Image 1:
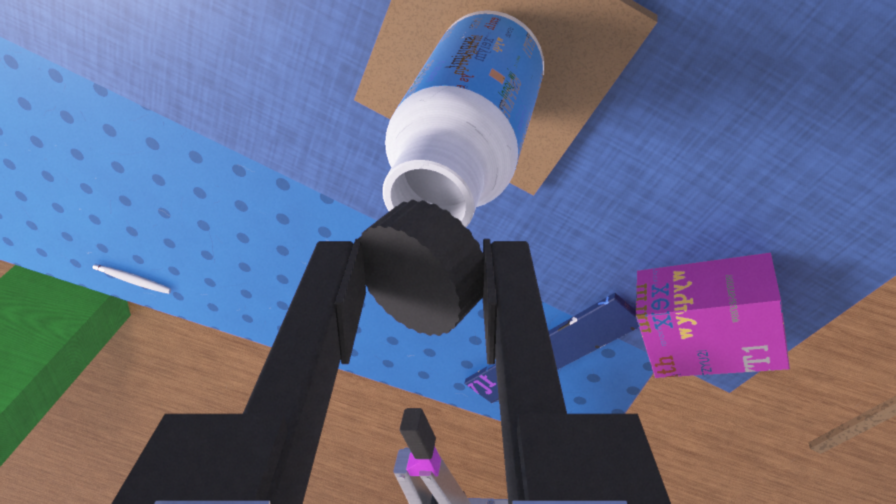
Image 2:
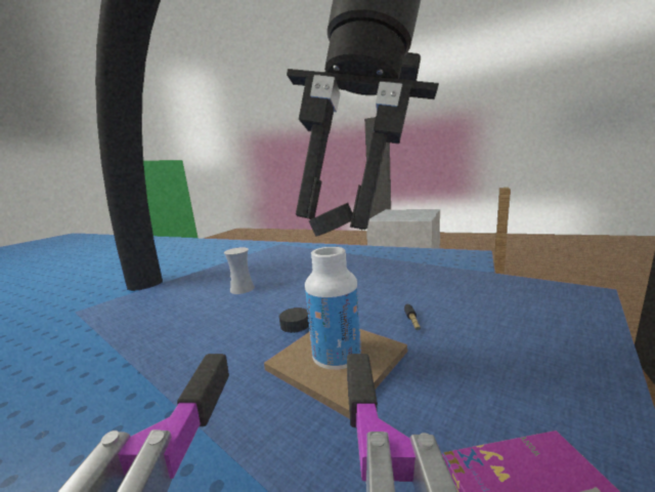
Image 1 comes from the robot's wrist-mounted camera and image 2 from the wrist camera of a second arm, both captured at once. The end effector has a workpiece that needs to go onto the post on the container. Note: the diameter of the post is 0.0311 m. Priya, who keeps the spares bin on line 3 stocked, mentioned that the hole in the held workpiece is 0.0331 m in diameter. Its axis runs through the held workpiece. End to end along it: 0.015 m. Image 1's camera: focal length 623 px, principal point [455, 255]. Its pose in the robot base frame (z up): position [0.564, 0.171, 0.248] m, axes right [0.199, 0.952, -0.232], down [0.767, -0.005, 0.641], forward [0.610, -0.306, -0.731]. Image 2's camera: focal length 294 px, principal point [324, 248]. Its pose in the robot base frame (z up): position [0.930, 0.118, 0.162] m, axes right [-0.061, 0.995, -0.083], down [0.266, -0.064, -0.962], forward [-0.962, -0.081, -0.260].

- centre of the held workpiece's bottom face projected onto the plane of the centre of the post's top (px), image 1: [453, 211]
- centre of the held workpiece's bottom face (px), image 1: [436, 255]
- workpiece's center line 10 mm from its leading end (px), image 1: [415, 273]
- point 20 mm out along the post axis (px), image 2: [326, 229]
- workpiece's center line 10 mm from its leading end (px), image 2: [330, 216]
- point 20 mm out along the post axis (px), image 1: [410, 240]

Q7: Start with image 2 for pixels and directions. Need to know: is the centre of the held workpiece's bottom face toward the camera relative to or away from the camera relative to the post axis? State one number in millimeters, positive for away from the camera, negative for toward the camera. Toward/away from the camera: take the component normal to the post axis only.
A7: -4.6

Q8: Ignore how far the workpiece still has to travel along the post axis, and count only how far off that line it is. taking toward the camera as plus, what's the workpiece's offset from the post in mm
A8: +4.6 mm

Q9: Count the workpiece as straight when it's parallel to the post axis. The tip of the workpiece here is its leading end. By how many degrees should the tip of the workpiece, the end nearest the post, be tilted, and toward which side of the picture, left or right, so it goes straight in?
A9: 19.9° to the left

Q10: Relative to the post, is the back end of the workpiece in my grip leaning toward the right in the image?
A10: No
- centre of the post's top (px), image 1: [427, 201]
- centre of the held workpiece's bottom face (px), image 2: [335, 227]
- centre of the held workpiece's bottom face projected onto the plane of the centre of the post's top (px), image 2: [337, 251]

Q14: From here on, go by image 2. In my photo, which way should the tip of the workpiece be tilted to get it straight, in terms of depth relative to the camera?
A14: Away from the camera

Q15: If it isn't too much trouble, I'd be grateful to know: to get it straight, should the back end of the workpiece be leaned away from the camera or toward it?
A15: Toward
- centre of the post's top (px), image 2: [328, 251]
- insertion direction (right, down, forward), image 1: [0.23, -0.64, 0.73]

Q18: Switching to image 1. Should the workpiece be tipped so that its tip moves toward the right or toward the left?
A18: Its tip should move toward the left.
